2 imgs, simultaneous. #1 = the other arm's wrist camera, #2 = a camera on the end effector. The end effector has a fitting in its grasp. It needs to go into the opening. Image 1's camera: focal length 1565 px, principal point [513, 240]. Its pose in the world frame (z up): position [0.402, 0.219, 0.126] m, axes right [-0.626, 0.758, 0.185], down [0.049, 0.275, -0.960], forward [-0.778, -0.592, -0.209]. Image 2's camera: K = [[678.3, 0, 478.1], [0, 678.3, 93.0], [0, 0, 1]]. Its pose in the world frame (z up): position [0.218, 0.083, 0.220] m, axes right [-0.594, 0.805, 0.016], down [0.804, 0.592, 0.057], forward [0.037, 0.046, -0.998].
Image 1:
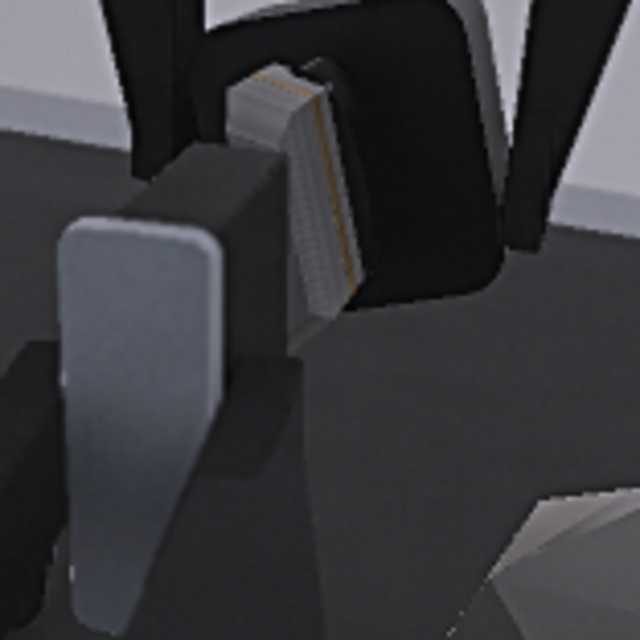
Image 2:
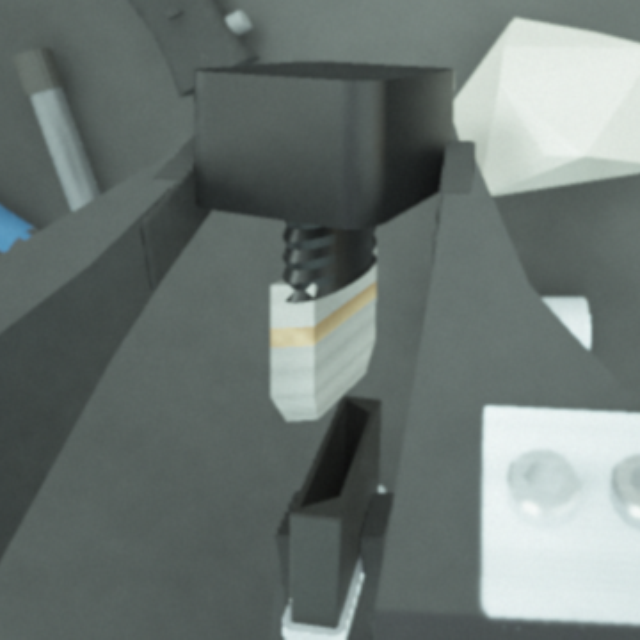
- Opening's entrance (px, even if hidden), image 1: [240, 312]
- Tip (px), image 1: [271, 235]
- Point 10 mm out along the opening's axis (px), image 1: [269, 274]
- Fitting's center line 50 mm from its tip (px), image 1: [359, 148]
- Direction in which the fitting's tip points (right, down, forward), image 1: [-0.09, 0.24, -0.97]
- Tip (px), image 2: [332, 391]
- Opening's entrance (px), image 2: [341, 449]
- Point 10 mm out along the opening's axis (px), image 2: [341, 408]
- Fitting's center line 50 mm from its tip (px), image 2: [334, 146]
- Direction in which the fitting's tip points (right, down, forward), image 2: [-0.03, 0.99, 0.10]
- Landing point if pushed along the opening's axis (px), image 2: [331, 456]
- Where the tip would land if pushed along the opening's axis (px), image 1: [227, 290]
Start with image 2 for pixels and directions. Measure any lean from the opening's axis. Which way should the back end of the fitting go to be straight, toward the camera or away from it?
Toward the camera, by 7.3°.
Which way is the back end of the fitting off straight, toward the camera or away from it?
Away from the camera, by 7.3°.
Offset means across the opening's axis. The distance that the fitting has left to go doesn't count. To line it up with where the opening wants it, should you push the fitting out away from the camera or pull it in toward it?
Push out
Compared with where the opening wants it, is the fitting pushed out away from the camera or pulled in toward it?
Pulled in
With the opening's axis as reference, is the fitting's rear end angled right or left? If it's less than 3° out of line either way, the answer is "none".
none
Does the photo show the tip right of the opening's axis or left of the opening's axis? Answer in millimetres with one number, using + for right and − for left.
-1.9
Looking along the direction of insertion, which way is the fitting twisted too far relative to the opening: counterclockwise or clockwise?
clockwise
